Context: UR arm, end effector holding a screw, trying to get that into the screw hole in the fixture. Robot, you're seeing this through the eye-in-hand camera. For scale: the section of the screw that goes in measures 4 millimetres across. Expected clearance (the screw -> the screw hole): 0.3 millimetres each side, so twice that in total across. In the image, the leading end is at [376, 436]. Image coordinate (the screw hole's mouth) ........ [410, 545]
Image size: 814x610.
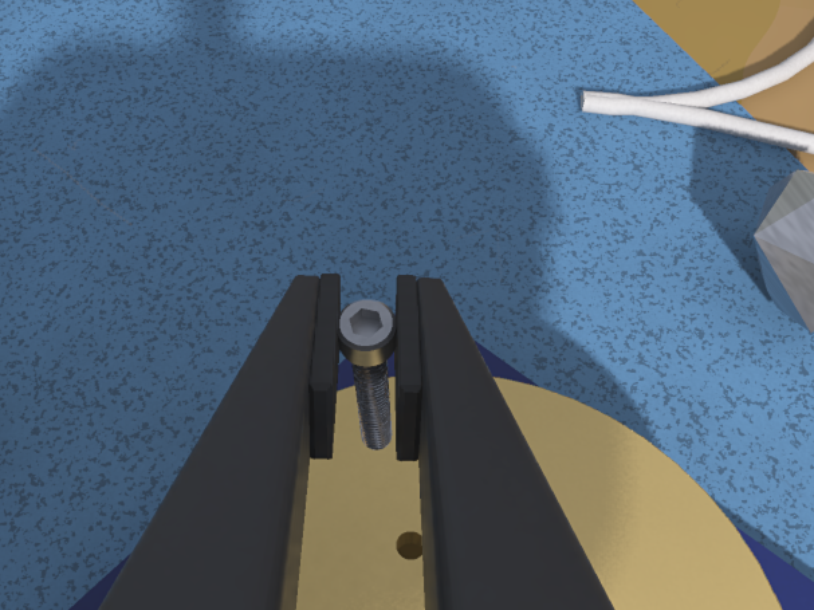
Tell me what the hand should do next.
Tilt the screw's top 5° farther from the camera, pivoting on its leading end. Shift the screw 4.9 mm right. Then guide it straight in.
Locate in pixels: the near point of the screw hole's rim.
[410, 559]
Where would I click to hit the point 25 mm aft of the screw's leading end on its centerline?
[367, 340]
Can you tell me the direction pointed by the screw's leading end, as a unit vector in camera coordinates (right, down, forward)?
[0.04, 0.55, 0.83]
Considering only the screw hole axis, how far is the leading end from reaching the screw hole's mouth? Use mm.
34.3 mm
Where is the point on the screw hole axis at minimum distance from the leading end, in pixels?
[415, 440]
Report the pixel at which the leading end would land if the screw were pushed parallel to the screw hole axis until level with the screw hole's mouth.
[379, 542]
